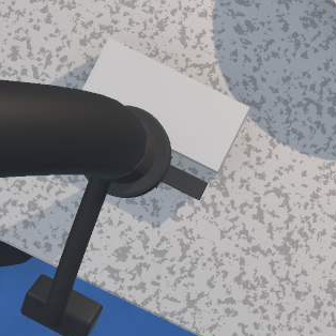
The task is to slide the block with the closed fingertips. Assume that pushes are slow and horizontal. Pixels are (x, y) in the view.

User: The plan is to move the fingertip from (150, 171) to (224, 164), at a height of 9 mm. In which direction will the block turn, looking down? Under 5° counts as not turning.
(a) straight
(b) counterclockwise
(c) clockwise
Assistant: b
